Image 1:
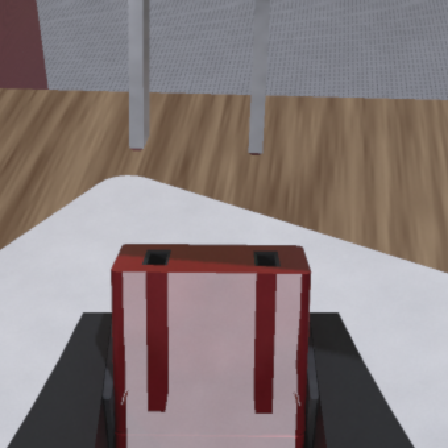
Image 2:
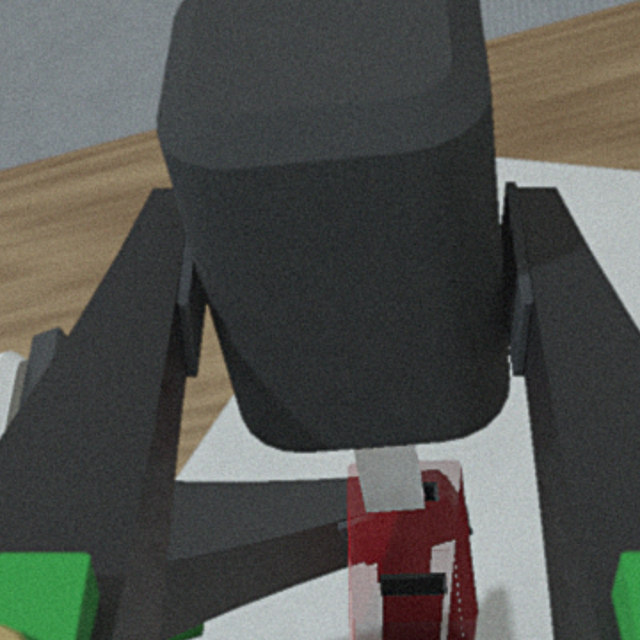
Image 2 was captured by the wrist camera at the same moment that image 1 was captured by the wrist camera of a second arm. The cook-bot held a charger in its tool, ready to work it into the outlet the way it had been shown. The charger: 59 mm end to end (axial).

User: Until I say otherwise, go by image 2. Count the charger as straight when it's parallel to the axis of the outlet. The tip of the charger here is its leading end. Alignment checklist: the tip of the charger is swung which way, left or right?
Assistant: right
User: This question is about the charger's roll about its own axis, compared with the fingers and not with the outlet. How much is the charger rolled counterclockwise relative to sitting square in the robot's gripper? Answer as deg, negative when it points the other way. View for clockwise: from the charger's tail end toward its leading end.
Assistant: 0
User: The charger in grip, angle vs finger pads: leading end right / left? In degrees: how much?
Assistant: right, 7°
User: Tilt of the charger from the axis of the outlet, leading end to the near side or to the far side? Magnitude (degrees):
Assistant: far side, 2°
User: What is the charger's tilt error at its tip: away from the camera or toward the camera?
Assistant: The tip is off by 2° away from the camera.
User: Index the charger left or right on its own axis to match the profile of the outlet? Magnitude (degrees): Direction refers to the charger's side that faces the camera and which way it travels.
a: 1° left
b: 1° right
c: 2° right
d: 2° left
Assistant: c
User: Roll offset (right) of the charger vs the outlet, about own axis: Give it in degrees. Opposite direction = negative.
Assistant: -2
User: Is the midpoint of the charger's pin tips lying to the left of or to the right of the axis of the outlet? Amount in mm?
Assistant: left, 2.2 mm
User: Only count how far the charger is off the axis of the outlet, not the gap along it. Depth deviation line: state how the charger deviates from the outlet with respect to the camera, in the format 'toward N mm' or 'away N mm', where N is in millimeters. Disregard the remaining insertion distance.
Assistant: away 1.4 mm
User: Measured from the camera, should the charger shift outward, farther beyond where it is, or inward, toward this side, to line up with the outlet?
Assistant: Inward
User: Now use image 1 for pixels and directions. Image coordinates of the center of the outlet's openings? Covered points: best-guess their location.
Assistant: (211,257)
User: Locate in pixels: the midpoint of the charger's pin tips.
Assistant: (197,146)
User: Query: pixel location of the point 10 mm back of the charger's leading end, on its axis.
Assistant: (199,52)
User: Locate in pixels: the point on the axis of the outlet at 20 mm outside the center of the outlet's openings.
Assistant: (213,79)
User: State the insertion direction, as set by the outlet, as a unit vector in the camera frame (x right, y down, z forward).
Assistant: [-0.01, 0.95, 0.31]
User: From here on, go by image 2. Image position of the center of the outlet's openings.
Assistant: (409,536)
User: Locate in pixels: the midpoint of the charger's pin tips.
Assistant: (394,458)
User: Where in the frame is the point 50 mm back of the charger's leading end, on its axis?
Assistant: (333,110)
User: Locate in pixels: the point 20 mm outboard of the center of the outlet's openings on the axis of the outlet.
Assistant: (414,428)
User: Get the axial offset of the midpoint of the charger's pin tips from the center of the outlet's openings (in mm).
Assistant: 12.9 mm
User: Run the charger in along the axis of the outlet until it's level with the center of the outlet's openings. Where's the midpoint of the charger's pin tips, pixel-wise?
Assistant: (392,525)
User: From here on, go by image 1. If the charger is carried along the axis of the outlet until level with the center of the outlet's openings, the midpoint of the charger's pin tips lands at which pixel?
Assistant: (197,261)
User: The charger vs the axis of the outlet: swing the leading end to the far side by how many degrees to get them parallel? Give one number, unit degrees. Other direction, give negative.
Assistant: -7
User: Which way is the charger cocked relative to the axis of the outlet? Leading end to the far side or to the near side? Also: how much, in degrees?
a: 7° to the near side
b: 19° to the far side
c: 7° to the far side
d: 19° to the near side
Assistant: c
